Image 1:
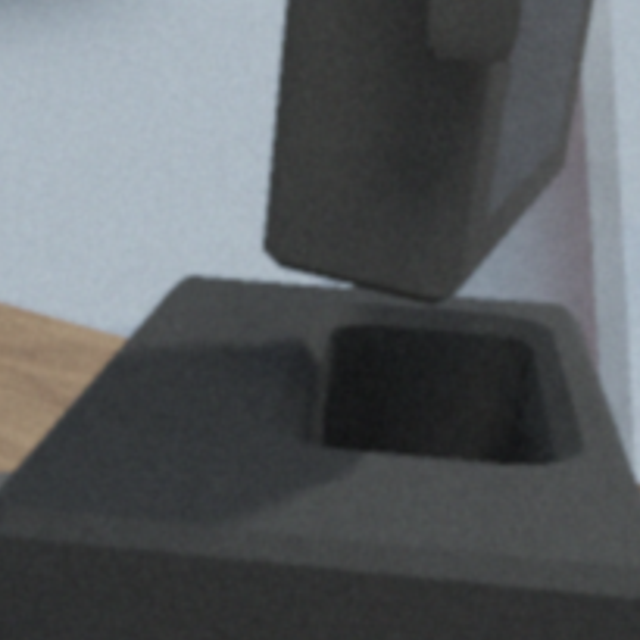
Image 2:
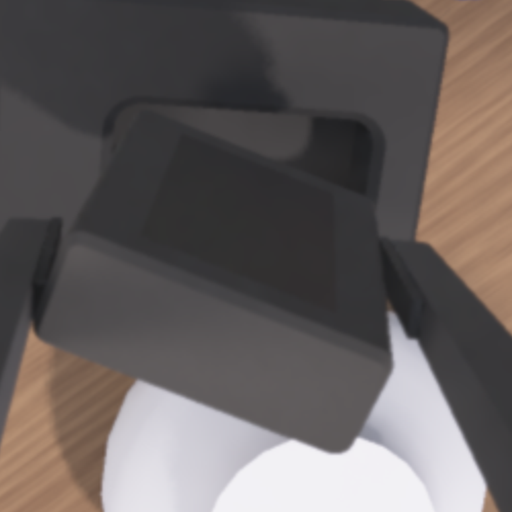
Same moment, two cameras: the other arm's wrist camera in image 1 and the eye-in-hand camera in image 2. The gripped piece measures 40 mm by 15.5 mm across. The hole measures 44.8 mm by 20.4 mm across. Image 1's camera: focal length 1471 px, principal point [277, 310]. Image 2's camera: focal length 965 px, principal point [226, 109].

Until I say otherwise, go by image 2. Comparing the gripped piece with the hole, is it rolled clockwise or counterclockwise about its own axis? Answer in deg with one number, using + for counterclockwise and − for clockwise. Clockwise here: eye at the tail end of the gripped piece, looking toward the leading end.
-15
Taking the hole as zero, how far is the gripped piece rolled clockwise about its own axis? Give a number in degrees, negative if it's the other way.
15
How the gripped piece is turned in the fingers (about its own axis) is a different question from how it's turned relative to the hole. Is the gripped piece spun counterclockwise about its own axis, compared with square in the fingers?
no
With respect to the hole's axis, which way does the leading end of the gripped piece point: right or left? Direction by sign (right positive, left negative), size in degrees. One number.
10
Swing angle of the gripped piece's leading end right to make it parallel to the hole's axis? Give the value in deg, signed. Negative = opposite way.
-10
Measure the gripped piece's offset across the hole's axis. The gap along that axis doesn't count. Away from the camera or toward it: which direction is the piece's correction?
Away from the camera.
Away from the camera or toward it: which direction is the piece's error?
Toward the camera.
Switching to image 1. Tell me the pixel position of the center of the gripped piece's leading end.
[427, 214]
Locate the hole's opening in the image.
[429, 369]
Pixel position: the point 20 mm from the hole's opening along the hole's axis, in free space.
[448, 144]
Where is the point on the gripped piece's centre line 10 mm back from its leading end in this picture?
[443, 100]
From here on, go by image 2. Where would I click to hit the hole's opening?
[242, 171]
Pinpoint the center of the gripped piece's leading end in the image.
[241, 194]
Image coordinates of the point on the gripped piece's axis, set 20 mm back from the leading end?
[229, 253]
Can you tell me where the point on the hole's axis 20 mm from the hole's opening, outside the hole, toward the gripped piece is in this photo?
[255, 217]
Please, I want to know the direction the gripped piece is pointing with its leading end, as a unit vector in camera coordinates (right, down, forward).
[0.10, -0.32, 0.94]
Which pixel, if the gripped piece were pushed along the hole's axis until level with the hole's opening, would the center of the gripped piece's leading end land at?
[233, 163]
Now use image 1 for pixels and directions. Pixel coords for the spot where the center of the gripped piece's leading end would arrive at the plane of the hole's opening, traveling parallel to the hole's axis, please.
[414, 373]
